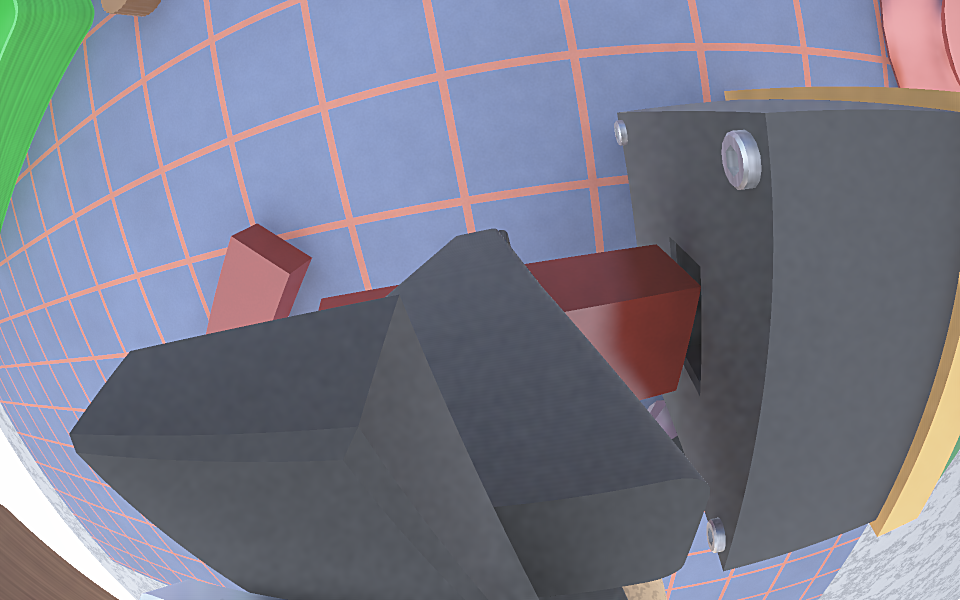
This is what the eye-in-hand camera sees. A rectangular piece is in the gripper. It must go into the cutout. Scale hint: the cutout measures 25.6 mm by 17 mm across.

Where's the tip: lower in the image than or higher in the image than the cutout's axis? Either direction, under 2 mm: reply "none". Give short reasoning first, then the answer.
Tip at (668, 318), cutout at (686, 314)
Gap along the axis ≈ 3.9 mm
Pushed straight in, it lands at (686, 315)
Its miss has a component of 0.3 px toward the bottom of the picture
Scale that way ≈ 4.95 px/mm
Offset = 0.3 / 4.95 = 0.1 mm
So: none
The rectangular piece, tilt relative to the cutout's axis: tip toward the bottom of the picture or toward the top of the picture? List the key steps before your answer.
Tip at (668, 318)
10 mm back along its center line: (624, 327)
If it were straight, that would be at (620, 326)
The difference has a component of 1.5 px toward the bottom of the picture
At about 5.07 px/mm, that's 1.5 / 5.07 = 0.3 mm
Its back end leans asin(0.3 / 10) = 2° that way, so its tip points toward the top of the picture
So: Up
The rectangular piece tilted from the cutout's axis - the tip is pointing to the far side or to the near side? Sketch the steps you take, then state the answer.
Tip at (668, 318)
10 mm back along its center line: (624, 327)
If it were straight, that would be at (620, 326)
The difference has a component of 1.6 px to the near side
At about 0.59 px/mm, that's 1.6 / 0.59 = 2.7 mm
Its back end leans asin(2.7 / 10) = 16° that way, so its tip points to the far side
So: Far side
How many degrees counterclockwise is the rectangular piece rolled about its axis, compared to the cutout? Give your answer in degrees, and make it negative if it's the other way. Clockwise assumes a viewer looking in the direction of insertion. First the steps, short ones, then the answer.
Across its tip, its midline runs from (658, 364) to (677, 263)
Matched to the cutout, that would run from (664, 371) to (670, 258)
So it's rolled about 12° clockwise
So: -12
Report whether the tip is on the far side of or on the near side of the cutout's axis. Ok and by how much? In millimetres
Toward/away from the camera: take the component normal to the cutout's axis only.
0.2 mm to the far side
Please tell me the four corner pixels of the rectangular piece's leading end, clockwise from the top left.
(656, 244), (701, 286), (676, 390), (642, 342)
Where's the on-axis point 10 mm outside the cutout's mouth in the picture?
(639, 323)
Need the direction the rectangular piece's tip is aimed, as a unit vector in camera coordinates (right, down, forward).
[0.98, -0.17, 0.09]
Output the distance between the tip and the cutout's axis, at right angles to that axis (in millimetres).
0.2
